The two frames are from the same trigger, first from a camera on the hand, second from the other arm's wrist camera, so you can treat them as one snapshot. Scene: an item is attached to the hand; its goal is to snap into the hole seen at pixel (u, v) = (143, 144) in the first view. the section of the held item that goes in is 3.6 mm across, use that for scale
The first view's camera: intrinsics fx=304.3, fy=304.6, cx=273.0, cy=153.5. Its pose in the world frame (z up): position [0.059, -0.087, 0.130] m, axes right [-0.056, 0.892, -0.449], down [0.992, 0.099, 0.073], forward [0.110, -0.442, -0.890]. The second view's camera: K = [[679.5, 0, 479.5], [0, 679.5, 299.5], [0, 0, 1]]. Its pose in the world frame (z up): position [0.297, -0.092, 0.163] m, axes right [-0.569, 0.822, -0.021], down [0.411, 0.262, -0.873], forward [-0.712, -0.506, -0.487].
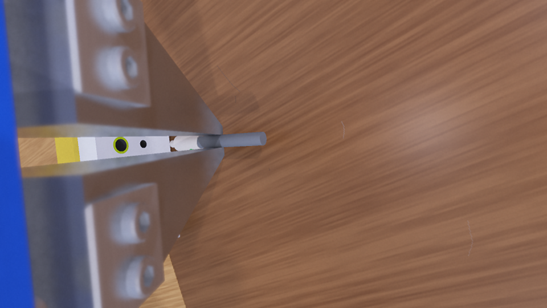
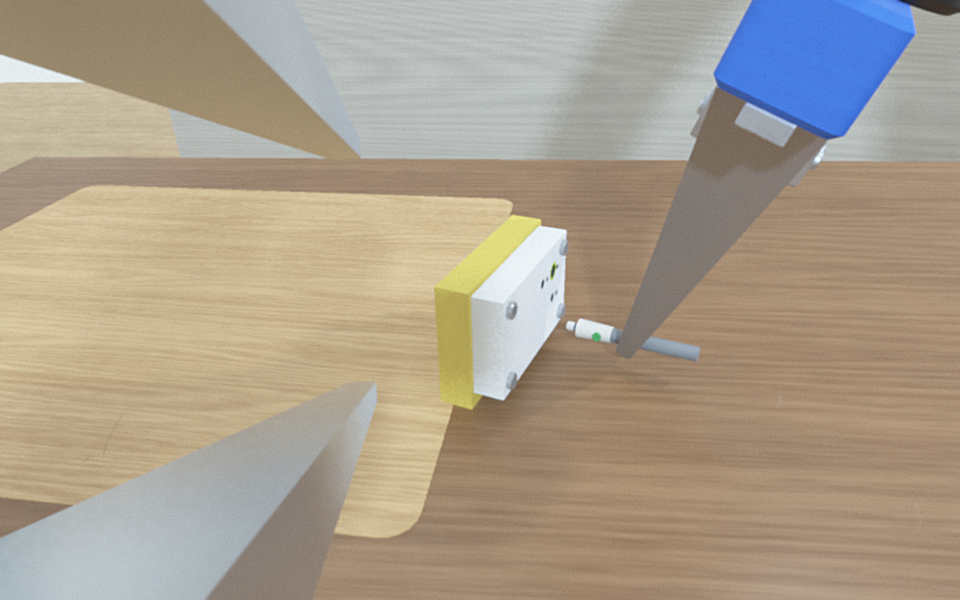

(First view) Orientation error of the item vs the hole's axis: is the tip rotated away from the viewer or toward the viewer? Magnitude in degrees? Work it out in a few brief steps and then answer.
If it were straight, the item would be seen about 45° from end-on
It's seen about 44° from end-on
Its tail end leans 45 - 44 = 1° toward the viewer, so its tip points away from the viewer
Answer: 1 deg away

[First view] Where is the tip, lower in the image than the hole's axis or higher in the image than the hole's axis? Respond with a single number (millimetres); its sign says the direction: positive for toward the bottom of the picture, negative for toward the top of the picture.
+1.7

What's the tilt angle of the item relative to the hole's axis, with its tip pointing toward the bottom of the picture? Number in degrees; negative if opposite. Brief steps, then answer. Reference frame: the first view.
Tip at (172, 143)
50 mm back along its center line: (254, 139)
If it were straight, that would be at (255, 134)
The difference has a component of 4.9 px toward the bottom of the picture
At about 2.26 px/mm, that's 4.9 / 2.26 = 2.2 mm
Its tail end leans asin(2.2 / 50) = 3° that way, so its tip points toward the top of the picture
Answer: -3

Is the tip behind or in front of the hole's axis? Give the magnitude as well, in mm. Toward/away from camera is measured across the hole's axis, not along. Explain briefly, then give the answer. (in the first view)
The first view: tip at (172, 143), hole at (143, 144)
The second view: tip at (567, 325), hole at (552, 297)
Let g be the gap along the axis, d the offset away from the first view's camera, and s the offset downward in the first view
s ≈ 1.7 mm
In the first view it looks 13.7 mm out along the axis: 0.65 g + 0.76 d - 0.01 s = 13.7
In the second view it looks 8.9 mm out along the axis: 0.96 g + 0.15 d - 0.23 s = 8.9
Solving: g = 7.9 mm, d = 11.3 mm
Answer: 11.3 mm behind
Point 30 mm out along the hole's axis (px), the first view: (189, 138)
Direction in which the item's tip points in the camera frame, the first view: [-0.89, 0.03, 0.46]
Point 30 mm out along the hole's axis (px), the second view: (622, 311)
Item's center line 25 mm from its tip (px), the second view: (625, 338)
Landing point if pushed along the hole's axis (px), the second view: (550, 321)
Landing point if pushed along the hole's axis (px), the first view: (161, 145)

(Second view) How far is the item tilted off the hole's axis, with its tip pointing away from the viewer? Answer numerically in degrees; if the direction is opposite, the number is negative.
+3

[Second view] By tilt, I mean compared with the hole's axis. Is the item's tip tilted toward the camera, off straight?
No.

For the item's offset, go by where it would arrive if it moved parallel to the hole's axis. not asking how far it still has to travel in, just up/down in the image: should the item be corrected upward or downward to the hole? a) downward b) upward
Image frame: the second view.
b

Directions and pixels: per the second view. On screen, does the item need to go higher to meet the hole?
Yes
